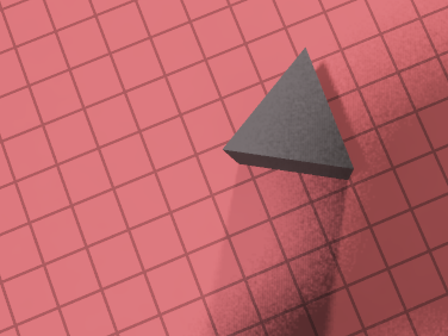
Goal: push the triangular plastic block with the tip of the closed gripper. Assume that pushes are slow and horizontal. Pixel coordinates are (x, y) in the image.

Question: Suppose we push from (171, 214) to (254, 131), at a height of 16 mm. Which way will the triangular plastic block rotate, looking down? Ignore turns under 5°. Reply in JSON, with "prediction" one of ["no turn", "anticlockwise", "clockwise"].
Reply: {"prediction": "clockwise"}
